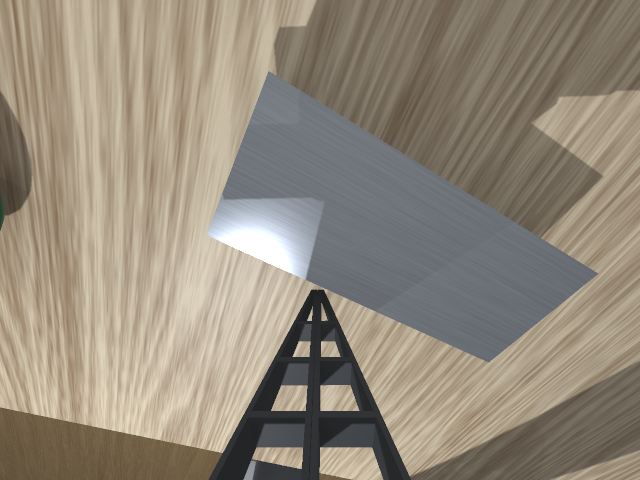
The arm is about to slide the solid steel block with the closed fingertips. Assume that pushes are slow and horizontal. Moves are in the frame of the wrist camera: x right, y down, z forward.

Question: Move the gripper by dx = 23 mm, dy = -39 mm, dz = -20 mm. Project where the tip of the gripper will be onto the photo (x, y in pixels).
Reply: (368, 217)

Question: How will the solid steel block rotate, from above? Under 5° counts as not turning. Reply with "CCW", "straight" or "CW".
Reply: CW

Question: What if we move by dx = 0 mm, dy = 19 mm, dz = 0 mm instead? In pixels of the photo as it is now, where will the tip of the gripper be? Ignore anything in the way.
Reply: (317, 331)

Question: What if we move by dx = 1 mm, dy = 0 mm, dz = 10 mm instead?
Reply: (319, 291)

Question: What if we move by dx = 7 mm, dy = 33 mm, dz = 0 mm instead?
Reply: (331, 358)

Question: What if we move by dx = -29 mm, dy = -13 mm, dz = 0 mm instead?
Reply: (262, 270)
